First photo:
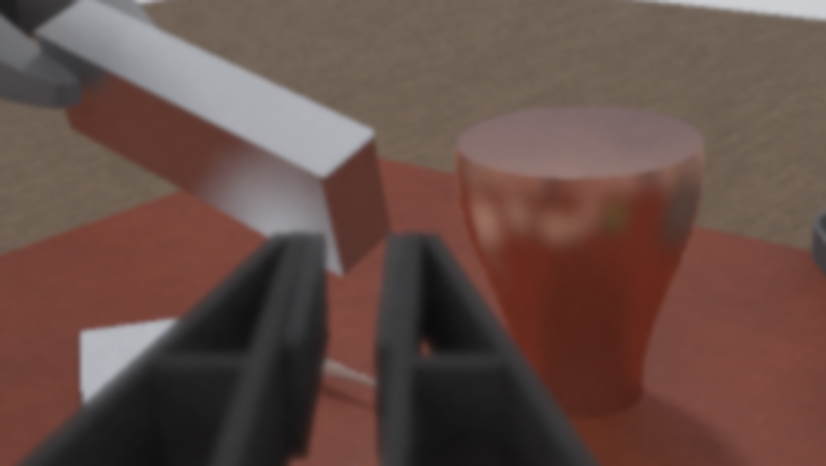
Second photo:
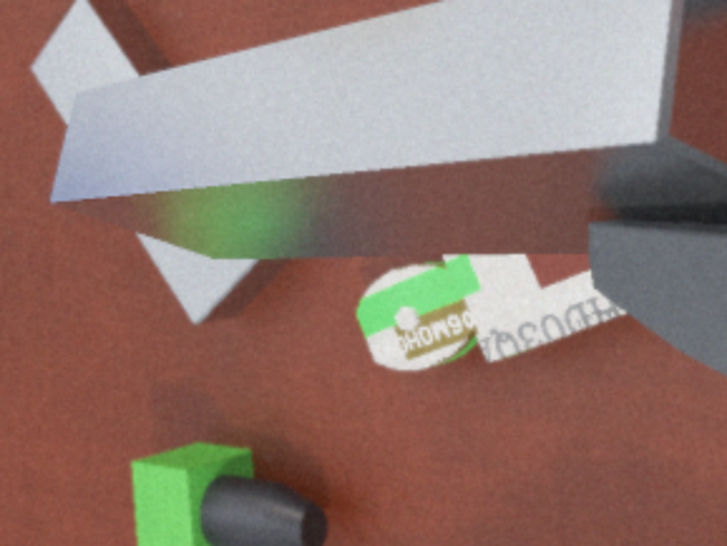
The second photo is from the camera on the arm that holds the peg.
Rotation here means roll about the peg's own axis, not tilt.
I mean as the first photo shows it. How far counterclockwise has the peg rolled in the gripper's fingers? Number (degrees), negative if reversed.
+20
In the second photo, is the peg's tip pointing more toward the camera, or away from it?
Away
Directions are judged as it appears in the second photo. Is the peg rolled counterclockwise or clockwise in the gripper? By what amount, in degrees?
Clockwise, 20 deg
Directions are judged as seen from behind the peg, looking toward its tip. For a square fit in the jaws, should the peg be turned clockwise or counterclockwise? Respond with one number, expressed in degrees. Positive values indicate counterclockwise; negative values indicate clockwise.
+20
